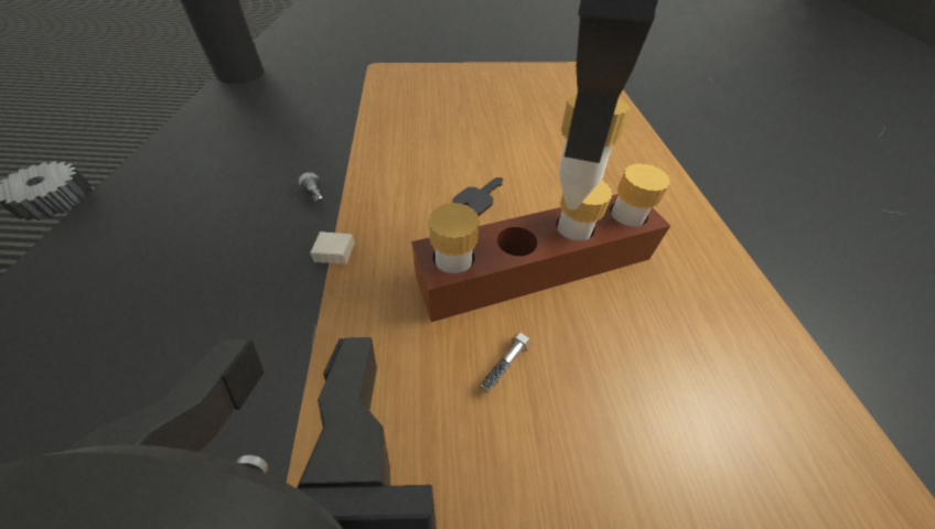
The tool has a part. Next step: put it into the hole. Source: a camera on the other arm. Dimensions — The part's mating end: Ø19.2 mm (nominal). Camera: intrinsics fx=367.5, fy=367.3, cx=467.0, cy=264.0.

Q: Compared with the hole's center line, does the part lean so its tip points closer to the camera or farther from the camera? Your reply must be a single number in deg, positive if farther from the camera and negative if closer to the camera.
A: -8
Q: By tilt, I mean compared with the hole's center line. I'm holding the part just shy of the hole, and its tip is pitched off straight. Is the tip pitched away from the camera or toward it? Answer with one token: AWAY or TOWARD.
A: TOWARD
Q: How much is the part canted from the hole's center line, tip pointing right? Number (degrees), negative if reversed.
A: 3
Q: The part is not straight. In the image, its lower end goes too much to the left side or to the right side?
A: right
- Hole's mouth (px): (517, 241)
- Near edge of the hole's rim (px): (512, 255)
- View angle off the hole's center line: 44 degrees
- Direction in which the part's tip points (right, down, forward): [-0.03, 0.74, 0.67]
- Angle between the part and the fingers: 0 degrees
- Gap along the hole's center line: 31 mm
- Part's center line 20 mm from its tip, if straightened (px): (583, 172)
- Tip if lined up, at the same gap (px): (525, 197)
